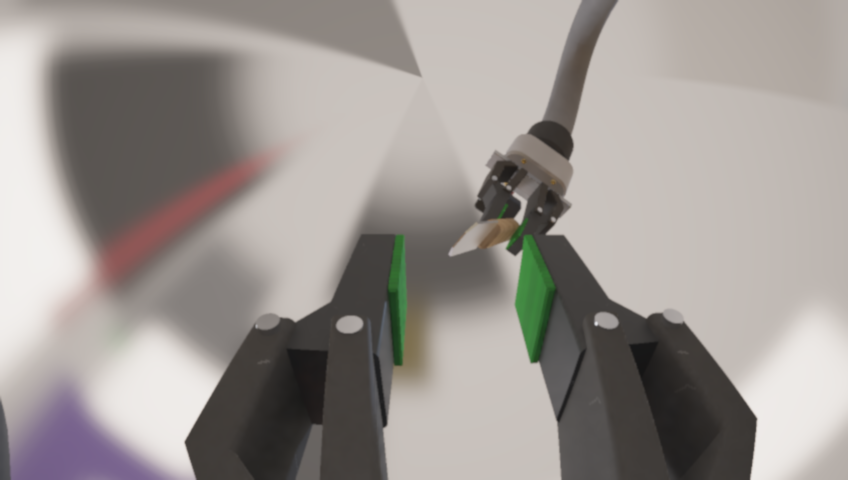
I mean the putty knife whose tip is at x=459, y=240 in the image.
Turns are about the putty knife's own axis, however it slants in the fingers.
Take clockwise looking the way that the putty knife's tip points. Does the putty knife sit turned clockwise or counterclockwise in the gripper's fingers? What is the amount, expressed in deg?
counterclockwise, 6°
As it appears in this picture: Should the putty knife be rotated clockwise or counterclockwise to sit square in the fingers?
counterclockwise
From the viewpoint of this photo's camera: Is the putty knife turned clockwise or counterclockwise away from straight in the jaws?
clockwise
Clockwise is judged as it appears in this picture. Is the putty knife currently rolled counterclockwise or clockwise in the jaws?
clockwise
